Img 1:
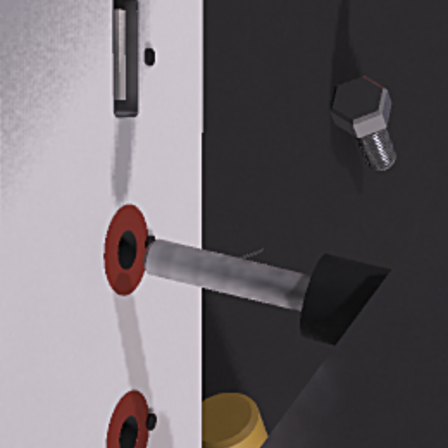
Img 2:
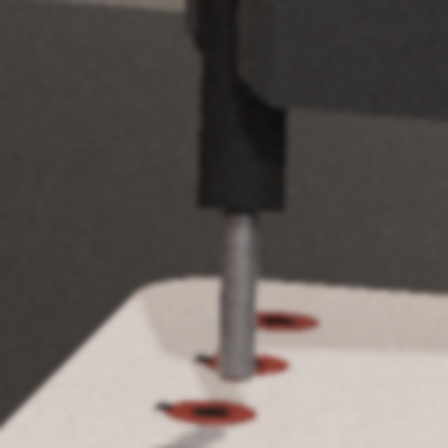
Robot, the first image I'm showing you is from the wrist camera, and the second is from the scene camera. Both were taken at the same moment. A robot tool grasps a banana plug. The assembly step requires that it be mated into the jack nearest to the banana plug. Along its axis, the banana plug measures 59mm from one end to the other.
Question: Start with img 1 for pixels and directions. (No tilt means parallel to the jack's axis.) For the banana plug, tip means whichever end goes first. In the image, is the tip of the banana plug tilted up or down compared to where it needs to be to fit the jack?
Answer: up
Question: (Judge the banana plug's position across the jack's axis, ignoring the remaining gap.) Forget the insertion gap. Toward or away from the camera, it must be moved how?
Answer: Away from the camera
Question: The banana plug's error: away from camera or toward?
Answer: Toward the camera.
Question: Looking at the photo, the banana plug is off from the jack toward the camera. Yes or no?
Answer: Yes
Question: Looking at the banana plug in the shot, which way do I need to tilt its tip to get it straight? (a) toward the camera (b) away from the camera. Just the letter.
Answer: b
